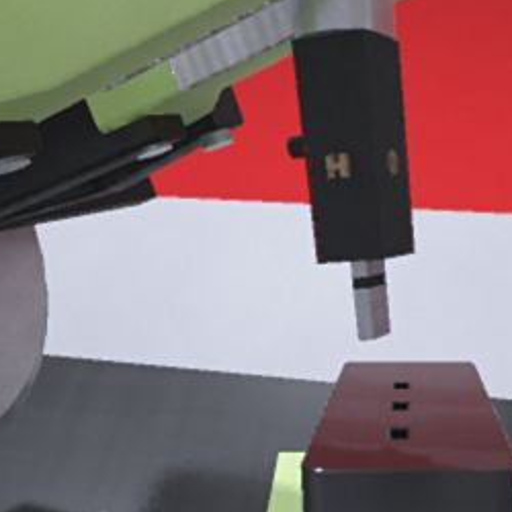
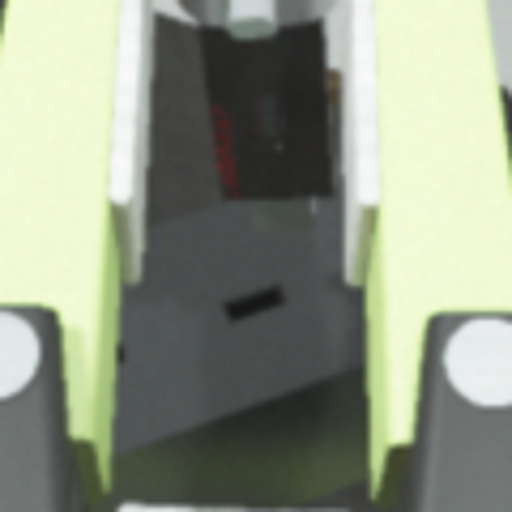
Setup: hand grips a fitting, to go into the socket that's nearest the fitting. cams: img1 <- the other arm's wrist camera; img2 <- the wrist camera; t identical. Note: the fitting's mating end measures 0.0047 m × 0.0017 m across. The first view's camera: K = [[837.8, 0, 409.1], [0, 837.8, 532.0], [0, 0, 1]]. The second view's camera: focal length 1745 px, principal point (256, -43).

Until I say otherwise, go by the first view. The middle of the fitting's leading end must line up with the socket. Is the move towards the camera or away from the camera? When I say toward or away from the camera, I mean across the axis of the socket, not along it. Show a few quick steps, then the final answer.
The first view: tip at (374, 337), socket at (399, 433)
The second view: tip at (284, 224), socket at (255, 302)
Let g be the gap along the axis, d the offset away from the first view's camera, and s the offset to the right in the first view
s ≈ -2.6 mm
In the first view it looks 10.2 mm out along the axis: 0.97 g + 0.24 d = 10.2
In the second view it looks 3.4 mm across the axis (right is positive): -0.97 d - 0.24 s = 3.4
Solving: g = 11.2 mm, d = -2.9 mm
Answer: away
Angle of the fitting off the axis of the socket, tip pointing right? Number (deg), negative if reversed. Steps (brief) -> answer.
Tip at (374, 337)
20 mm back along its center line: (355, 130)
If it were straight, that would be at (371, 129)
The difference has a component of 16.7 px left
At about 10.22 px/mm, that's 16.7 / 10.22 = 1.6 mm
Its back end leans asin(1.6 / 20) = 5° that way, so its tip points right
Answer: 5
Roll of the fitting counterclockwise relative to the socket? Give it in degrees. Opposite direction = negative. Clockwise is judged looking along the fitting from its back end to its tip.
-21
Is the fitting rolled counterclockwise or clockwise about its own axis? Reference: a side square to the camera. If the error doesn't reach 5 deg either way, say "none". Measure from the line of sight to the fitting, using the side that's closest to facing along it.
clockwise
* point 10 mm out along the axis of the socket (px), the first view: (399, 344)
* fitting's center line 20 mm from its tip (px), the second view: (268, 58)
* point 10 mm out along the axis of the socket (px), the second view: (242, 224)
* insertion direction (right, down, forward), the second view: [0.10, 0.76, 0.64]
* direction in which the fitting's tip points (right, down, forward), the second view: [0.07, 0.72, 0.69]
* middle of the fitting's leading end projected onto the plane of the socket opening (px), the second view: (297, 312)
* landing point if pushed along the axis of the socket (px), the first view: (376, 439)
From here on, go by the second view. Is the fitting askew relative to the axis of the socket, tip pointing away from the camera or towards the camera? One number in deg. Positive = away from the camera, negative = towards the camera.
5
